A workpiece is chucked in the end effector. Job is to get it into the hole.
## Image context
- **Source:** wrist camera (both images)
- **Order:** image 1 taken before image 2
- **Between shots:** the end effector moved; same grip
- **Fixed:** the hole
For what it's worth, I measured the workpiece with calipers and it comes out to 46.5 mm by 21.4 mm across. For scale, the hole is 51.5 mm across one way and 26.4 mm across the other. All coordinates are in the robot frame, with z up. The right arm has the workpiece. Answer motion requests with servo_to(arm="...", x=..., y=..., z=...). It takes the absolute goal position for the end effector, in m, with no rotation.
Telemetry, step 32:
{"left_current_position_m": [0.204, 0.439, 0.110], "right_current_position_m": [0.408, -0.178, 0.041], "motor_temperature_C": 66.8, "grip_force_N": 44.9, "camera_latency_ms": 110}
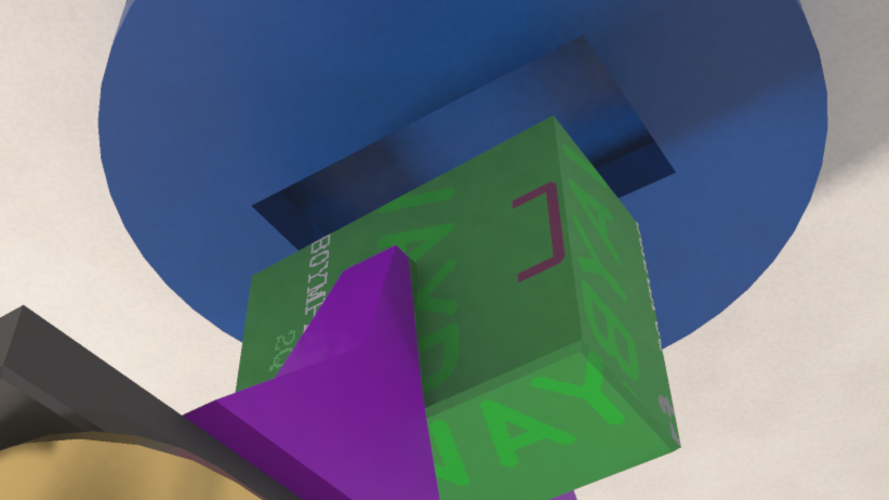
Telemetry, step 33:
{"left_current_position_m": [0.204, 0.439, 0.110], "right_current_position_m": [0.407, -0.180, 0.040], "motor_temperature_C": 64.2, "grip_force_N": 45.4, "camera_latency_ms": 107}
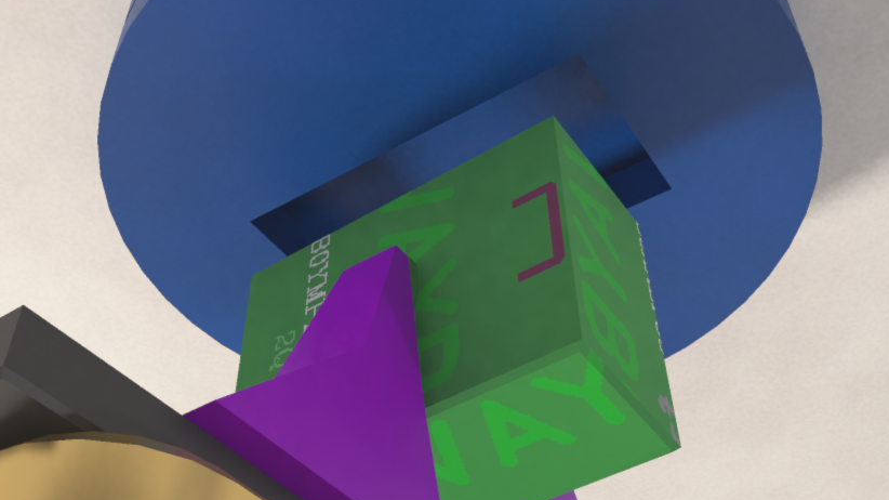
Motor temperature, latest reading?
64.2 C
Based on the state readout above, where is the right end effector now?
[0.407, -0.180, 0.040]
